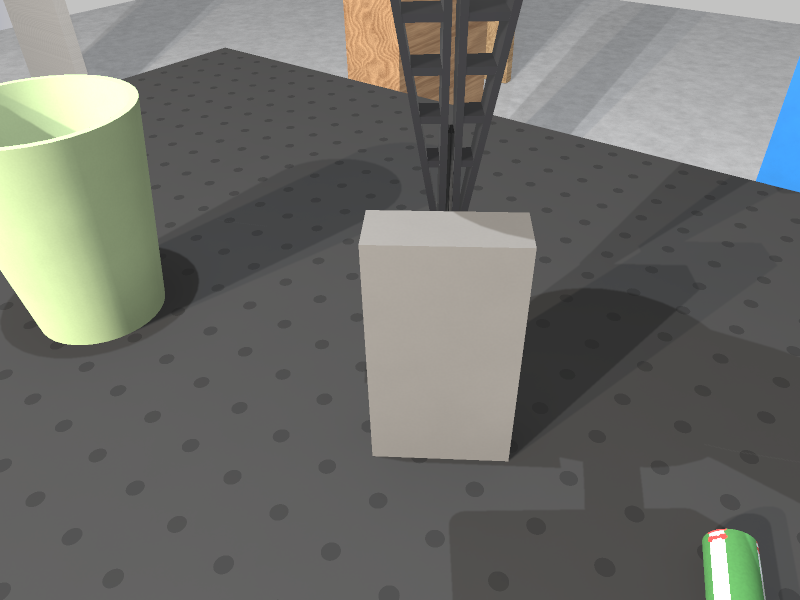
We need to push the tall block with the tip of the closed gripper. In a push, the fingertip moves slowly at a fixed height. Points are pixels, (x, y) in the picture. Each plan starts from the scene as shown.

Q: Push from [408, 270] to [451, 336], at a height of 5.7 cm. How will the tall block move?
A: It starts to tip over.

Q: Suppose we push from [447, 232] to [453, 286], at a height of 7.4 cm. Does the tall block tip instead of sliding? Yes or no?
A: Yes
